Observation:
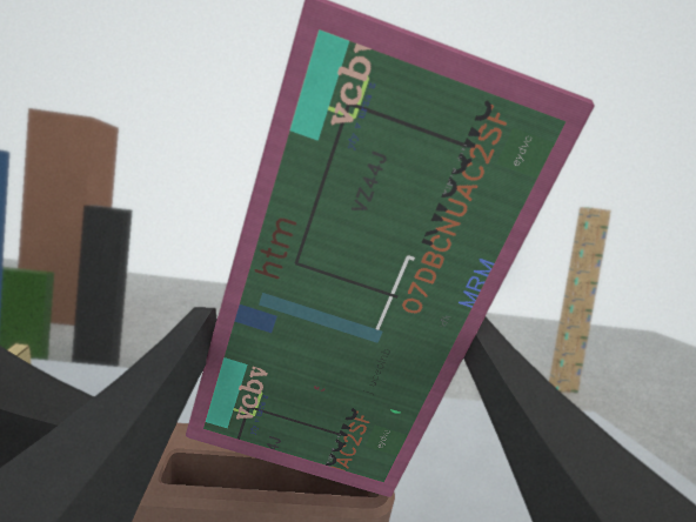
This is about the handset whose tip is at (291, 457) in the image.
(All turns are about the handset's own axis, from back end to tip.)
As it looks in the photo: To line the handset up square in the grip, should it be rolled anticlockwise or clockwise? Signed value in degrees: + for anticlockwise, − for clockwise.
+2
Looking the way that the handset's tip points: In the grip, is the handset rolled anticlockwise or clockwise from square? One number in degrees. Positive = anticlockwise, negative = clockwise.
-2
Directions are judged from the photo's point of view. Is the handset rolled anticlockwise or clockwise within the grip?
clockwise
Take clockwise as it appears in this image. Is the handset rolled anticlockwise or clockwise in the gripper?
clockwise
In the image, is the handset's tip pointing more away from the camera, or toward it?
away
